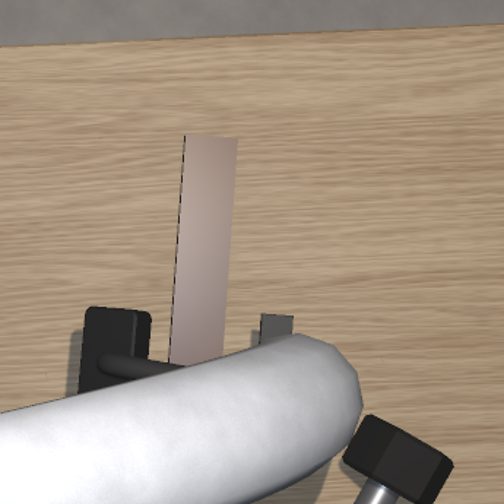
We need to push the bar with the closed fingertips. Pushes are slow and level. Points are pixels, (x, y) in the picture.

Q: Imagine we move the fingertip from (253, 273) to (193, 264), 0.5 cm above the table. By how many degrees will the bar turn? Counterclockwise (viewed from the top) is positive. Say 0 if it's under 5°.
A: 0
